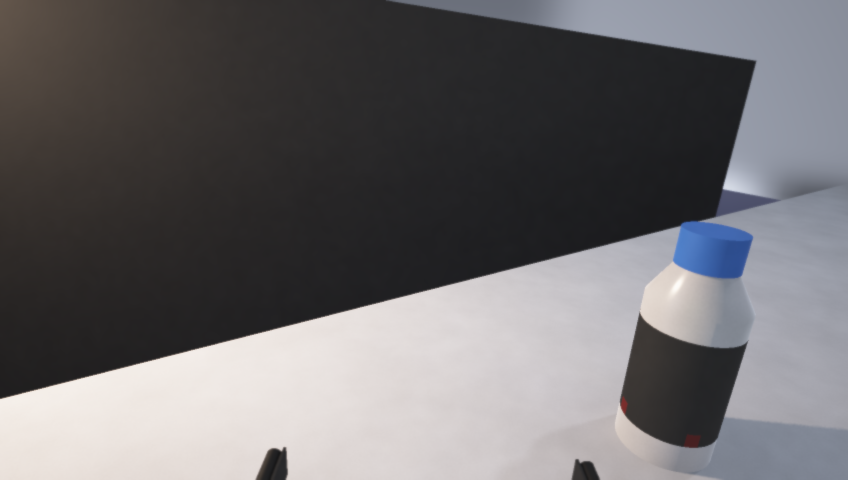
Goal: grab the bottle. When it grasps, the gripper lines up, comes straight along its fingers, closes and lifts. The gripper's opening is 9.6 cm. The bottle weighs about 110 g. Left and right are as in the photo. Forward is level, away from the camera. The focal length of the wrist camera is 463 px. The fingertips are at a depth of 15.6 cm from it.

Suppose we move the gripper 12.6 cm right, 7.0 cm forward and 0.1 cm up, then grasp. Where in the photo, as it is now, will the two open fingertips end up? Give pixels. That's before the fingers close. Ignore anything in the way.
(591, 356) and (788, 365)

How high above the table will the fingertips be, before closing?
5.1 cm

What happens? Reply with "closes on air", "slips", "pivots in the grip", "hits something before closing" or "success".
success
